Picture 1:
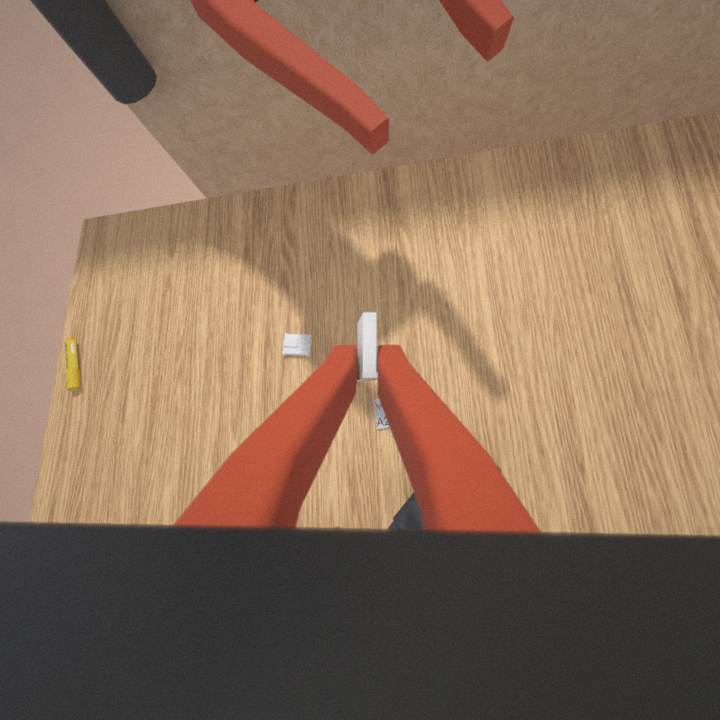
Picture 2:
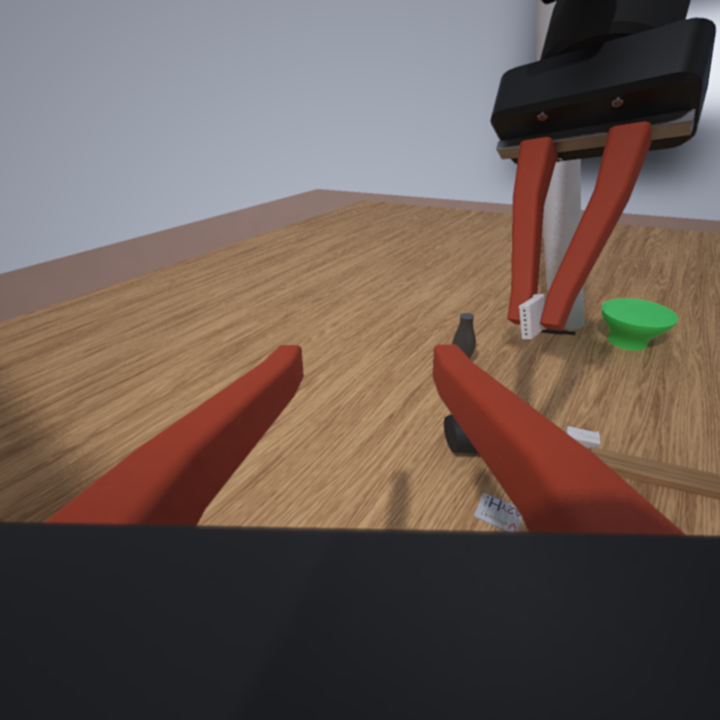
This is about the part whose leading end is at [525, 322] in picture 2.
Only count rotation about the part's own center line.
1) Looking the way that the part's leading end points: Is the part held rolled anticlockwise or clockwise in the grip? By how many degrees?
10 degrees clockwise

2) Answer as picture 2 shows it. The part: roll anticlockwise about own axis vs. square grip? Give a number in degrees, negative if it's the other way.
10

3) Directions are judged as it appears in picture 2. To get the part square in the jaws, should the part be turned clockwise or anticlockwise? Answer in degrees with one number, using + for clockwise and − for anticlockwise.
10

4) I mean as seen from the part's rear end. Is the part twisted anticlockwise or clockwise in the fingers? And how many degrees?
10 degrees clockwise
